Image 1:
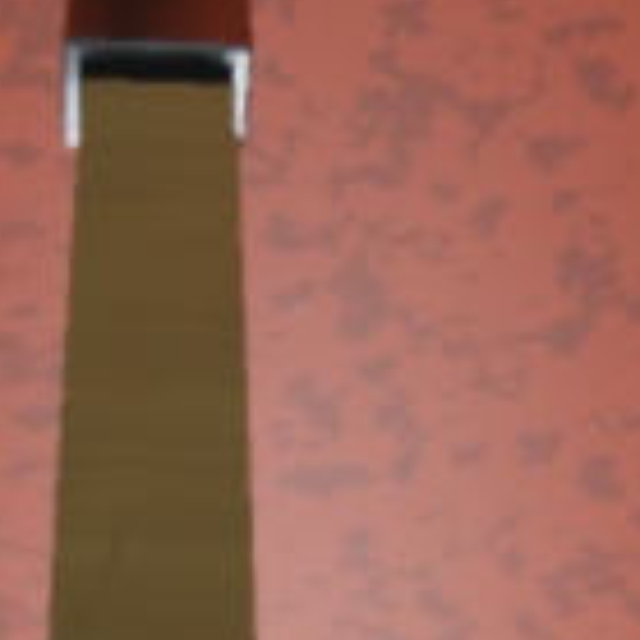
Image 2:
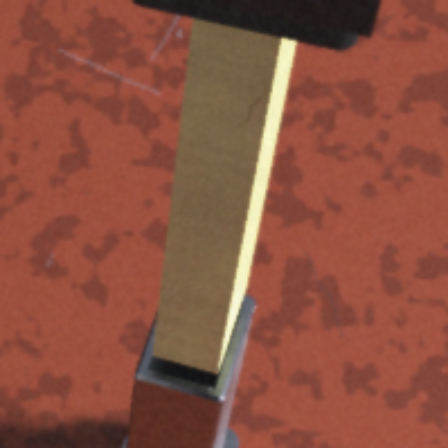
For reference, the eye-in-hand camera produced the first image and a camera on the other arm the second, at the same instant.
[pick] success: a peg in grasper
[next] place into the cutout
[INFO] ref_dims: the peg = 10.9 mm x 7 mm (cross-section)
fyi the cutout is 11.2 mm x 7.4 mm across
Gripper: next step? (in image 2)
It's lined up and straight, so guide it straight in.

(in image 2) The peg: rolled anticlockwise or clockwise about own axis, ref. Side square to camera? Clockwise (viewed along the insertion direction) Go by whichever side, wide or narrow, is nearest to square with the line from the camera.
Clockwise
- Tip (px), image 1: (157, 121)
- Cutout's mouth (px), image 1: (155, 99)
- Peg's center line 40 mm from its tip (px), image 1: (151, 566)
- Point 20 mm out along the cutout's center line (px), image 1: (151, 290)
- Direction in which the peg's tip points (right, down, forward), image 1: [0.00, -0.76, 0.65]
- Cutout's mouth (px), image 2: (196, 335)
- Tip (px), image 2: (199, 321)
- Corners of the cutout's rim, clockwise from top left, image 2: (177, 283), (244, 301), (215, 389), (147, 369)
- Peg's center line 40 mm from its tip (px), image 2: (241, 65)
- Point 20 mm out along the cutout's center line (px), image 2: (215, 225)
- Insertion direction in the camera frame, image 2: [-0.01, 0.41, 0.91]
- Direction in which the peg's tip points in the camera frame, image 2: [0.00, 0.41, 0.91]
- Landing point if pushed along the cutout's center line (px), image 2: (197, 334)
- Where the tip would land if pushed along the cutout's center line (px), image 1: (157, 100)
